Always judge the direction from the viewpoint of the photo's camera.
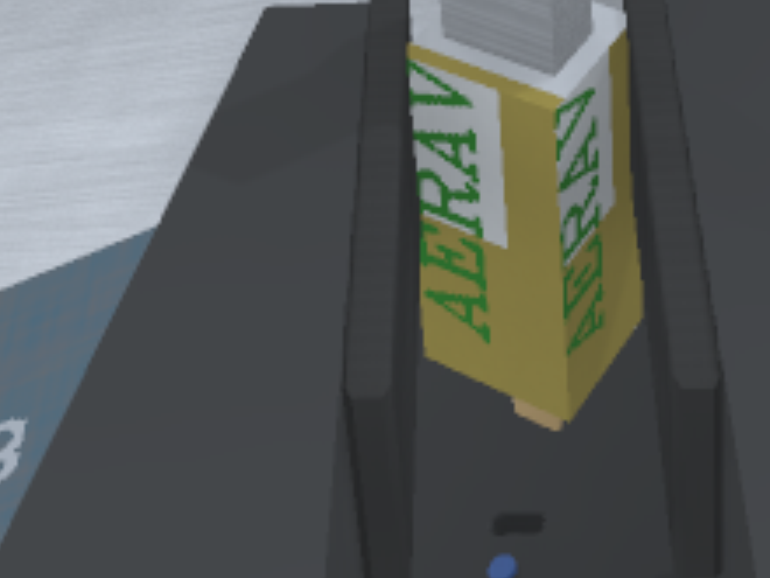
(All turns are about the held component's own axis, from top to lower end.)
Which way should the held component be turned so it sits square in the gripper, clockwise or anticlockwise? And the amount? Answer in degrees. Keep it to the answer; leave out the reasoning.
32 deg anticlockwise
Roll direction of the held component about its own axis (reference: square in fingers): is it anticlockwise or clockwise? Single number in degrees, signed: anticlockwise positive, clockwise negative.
-32
